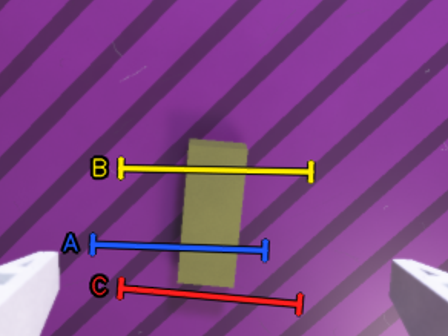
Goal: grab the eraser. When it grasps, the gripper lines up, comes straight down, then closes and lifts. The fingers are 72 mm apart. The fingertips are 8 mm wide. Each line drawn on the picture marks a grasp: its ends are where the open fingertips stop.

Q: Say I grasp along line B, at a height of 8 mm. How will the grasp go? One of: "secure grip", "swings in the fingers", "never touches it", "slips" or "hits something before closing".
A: secure grip
